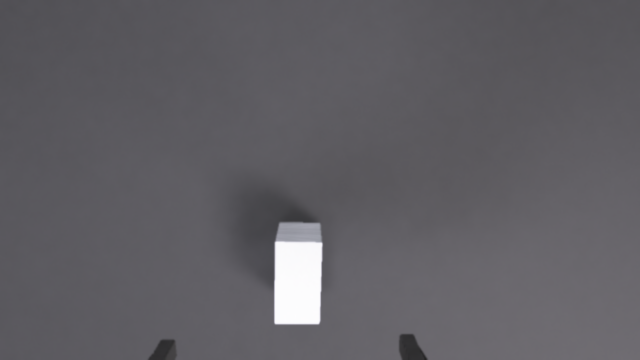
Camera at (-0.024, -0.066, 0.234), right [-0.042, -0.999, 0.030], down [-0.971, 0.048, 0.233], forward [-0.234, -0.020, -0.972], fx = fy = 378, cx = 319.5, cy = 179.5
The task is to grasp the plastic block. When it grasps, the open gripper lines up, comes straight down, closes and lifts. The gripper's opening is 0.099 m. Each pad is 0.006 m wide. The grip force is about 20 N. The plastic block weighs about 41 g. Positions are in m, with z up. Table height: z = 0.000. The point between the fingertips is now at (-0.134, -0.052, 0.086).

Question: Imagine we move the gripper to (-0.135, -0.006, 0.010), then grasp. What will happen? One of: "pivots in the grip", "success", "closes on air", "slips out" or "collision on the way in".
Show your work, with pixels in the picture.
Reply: Open fingertips: (145, 272) and (301, 269)
Their height above the table: 0.010 m
Way in: a finger hits the plastic block at (301, 293).
Answer: collision on the way in
